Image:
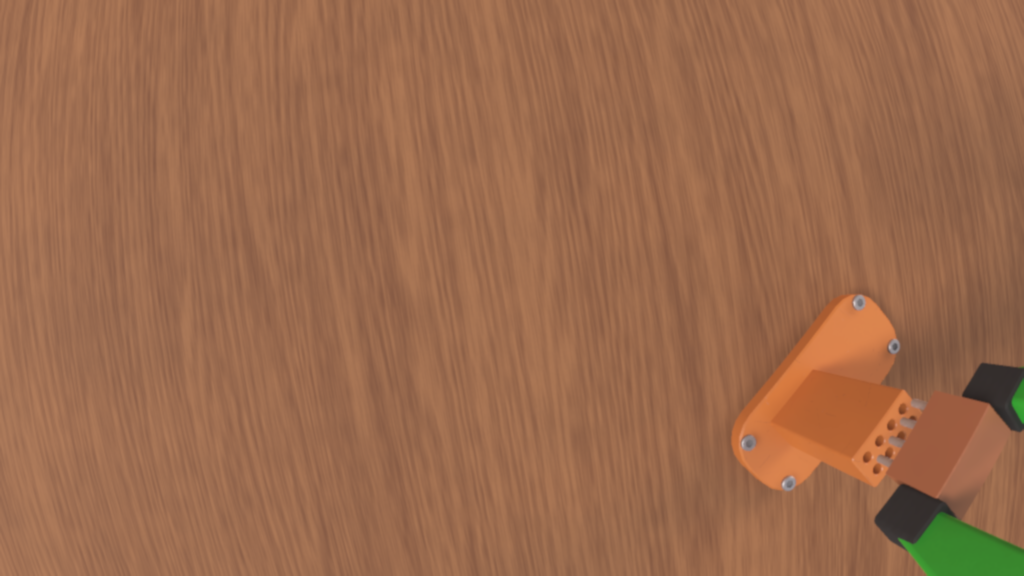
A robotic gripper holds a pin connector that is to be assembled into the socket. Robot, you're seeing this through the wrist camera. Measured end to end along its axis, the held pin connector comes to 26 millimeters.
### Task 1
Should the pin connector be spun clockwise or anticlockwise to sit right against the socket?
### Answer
clockwise

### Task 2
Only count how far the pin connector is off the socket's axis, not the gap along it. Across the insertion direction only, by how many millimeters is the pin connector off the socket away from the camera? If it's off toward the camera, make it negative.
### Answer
-4 mm

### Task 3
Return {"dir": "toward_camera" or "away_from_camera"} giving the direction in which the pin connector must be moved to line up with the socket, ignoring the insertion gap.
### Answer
{"dir": "away_from_camera"}

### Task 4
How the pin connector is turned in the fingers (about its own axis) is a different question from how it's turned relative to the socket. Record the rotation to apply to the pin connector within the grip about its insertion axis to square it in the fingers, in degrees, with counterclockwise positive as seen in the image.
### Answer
-7°

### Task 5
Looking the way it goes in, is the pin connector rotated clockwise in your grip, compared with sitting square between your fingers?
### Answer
No

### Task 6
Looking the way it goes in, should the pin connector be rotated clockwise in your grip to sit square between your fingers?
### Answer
Yes

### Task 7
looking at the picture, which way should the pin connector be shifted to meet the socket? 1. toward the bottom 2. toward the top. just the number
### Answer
1
